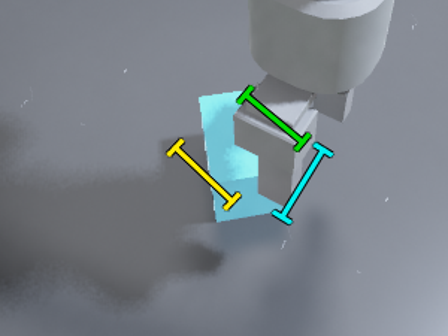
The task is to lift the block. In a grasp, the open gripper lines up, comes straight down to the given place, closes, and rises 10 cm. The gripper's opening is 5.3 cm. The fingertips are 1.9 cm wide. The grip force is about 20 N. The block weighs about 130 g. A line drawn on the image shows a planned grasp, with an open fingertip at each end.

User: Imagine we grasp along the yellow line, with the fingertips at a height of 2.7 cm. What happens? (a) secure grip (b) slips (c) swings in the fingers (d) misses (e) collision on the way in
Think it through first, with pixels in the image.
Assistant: Open fingertips: (175, 147) and (232, 201)
Way in: a finger hits the block at (244, 178).
Answer: e
